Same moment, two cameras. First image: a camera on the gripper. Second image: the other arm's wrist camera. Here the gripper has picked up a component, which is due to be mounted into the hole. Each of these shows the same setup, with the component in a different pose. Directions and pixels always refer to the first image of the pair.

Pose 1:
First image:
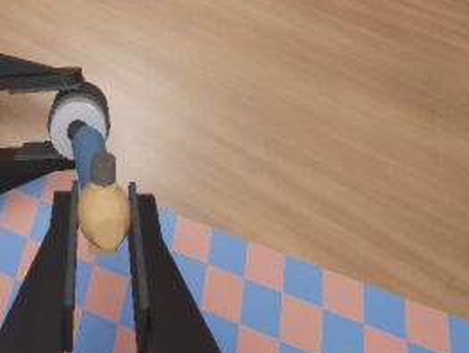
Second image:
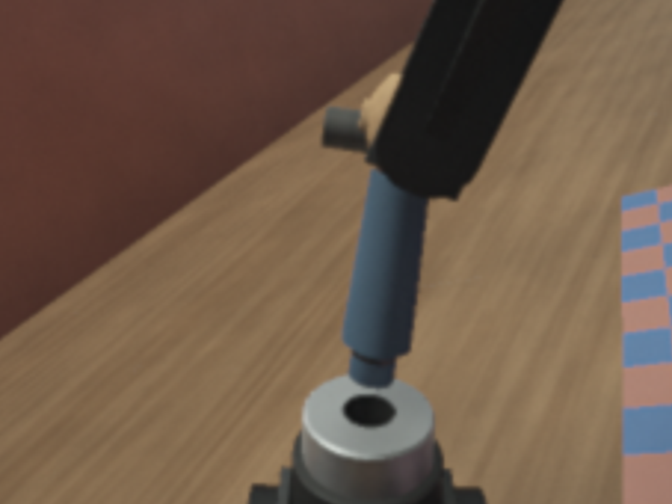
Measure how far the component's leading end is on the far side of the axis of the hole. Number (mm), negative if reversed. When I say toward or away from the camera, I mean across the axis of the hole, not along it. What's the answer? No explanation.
-0.2
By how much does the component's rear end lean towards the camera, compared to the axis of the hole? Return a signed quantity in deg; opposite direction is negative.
-6
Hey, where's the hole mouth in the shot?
[78, 131]

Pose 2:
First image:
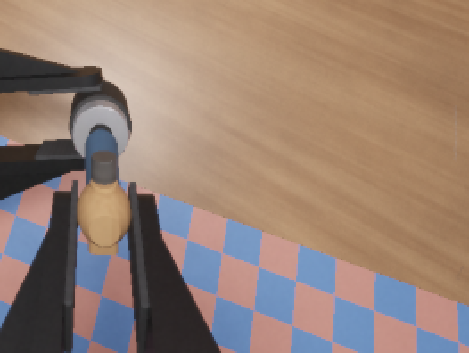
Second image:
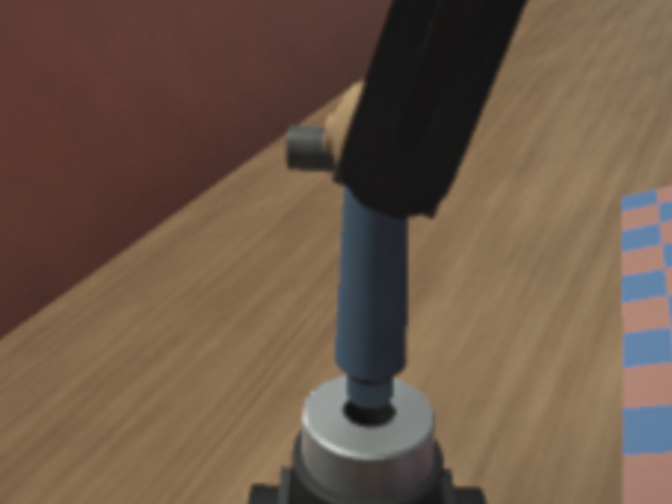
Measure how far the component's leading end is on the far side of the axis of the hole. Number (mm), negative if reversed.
0.0
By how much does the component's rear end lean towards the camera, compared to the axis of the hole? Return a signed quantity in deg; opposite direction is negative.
0
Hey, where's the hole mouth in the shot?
[100, 135]

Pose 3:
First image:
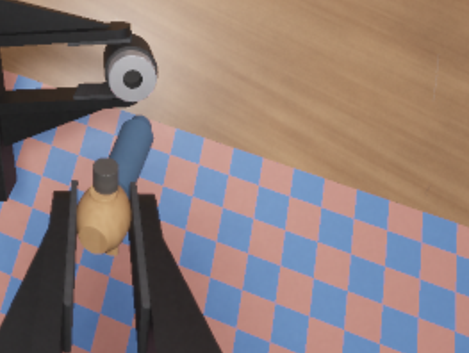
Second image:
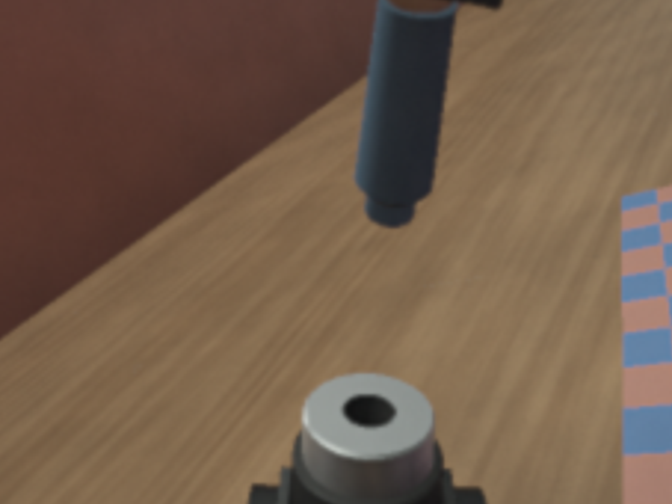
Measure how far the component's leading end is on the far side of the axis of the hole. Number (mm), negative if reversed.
1.8
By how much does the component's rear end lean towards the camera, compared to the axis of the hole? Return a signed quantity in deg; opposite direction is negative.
-1
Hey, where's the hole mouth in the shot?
[132, 79]

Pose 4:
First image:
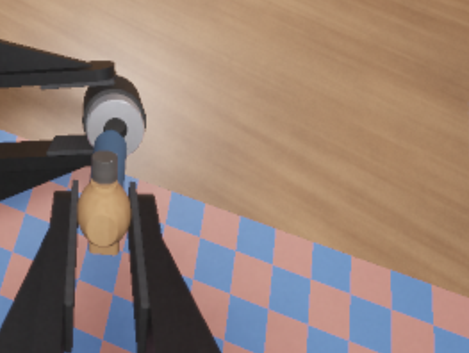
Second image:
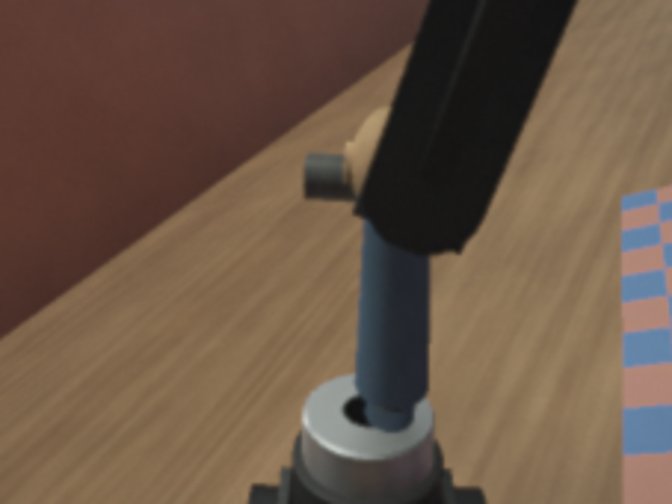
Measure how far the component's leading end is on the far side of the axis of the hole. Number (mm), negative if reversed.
2.9
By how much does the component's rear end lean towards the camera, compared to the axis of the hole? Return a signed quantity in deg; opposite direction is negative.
1
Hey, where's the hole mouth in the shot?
[115, 129]

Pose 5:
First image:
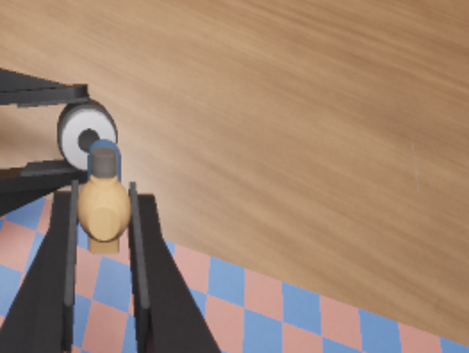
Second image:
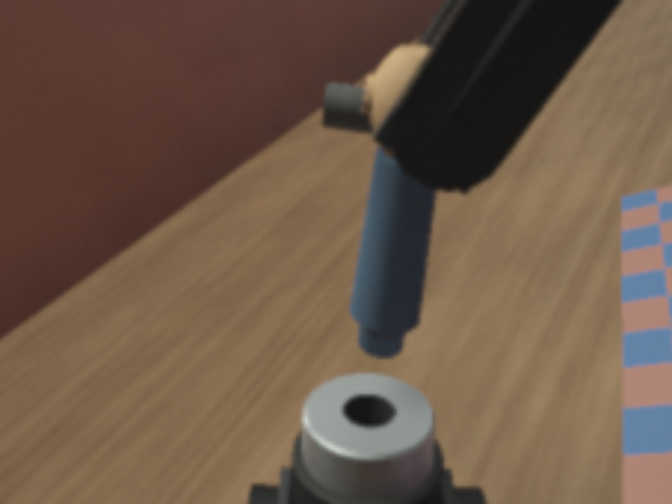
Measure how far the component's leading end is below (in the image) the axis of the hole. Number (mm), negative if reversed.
1.1
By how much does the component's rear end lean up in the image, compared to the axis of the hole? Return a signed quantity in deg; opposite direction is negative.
-6
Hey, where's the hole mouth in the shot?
[88, 140]
